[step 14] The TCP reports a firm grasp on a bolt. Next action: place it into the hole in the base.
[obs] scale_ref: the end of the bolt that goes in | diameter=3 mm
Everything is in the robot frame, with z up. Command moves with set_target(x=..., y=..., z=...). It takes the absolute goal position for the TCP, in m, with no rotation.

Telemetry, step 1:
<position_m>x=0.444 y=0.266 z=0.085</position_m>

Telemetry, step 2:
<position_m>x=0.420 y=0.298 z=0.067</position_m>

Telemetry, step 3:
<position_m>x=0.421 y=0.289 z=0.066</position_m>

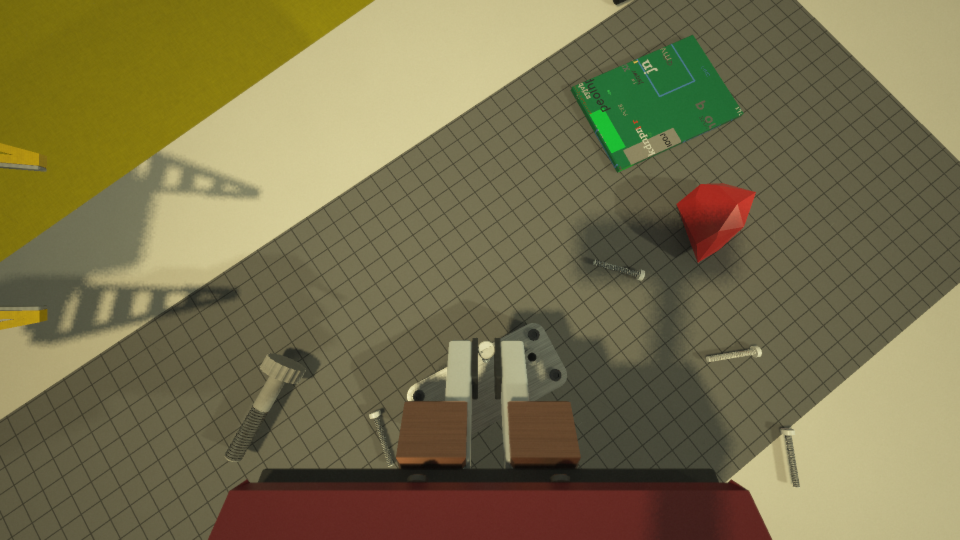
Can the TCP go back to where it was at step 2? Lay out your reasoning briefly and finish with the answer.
Now at x=0.421 y=0.289 z=0.066
Move by x=-0.001 y=0.009 z=0.001
x: 0.421 - 0.001 = 0.420
y: 0.289 + 0.009 = 0.298
z: 0.066 + 0.001 = 0.067
Answer: set_target(x=0.420, y=0.298, z=0.067)
